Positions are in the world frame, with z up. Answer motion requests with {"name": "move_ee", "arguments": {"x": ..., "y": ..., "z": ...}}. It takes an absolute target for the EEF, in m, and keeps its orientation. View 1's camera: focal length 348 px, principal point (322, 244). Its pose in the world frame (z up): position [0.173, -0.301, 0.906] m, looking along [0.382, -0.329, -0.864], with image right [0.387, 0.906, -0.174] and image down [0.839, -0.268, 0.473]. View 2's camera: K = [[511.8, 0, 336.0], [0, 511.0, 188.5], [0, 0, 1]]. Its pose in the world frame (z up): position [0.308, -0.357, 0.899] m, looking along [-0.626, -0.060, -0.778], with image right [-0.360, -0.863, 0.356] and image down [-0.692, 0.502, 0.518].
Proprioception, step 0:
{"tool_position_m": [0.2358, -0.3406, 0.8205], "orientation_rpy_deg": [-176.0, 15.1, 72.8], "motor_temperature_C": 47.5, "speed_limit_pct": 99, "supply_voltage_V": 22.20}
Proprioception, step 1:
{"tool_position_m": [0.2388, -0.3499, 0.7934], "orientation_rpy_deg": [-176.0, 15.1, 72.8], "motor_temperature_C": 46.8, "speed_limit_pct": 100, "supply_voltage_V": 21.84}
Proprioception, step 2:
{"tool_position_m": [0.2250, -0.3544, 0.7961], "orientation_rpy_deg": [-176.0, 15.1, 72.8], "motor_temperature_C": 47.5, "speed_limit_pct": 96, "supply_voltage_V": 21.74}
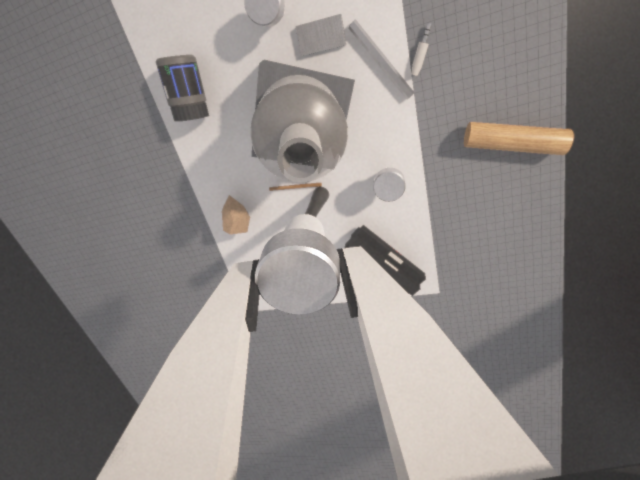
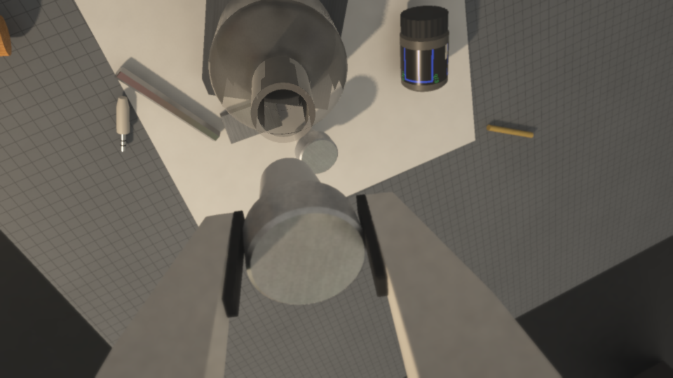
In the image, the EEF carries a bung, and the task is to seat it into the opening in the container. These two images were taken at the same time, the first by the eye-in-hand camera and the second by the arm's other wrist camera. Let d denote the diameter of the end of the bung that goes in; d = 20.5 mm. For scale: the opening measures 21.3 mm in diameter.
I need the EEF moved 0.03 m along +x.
{"name": "move_ee", "arguments": {"x": 0.2550, "y": -0.3544, "z": 0.7961}}

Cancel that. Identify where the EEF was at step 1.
[0.2388, -0.3499, 0.7934]
